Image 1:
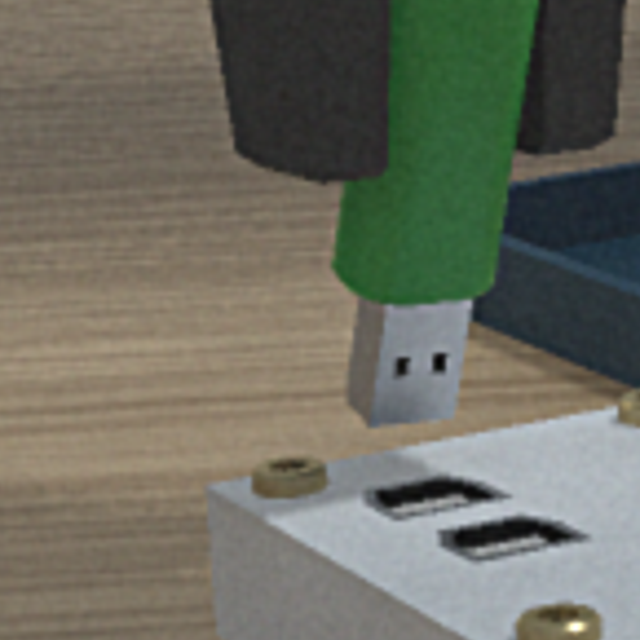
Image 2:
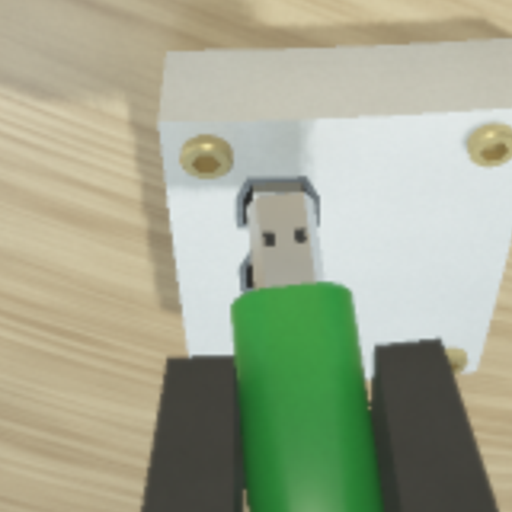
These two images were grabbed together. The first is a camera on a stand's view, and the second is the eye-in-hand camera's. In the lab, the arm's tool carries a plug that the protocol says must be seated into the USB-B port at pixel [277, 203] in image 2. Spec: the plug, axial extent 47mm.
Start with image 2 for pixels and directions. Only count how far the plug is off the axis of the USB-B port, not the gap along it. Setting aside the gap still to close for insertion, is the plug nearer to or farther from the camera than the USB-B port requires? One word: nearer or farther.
nearer
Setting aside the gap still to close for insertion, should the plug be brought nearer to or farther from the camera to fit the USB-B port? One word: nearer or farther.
farther
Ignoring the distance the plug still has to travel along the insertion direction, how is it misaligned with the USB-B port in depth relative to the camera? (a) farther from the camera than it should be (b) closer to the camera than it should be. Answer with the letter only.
b
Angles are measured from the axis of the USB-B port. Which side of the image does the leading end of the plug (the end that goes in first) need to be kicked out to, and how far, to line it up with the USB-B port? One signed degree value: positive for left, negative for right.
-5°
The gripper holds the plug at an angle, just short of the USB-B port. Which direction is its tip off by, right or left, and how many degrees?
Left, 5 degrees
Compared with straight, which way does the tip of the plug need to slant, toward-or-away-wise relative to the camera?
Away from the camera
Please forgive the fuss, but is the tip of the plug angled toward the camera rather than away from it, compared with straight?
Yes
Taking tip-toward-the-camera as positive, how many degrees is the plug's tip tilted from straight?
16 degrees
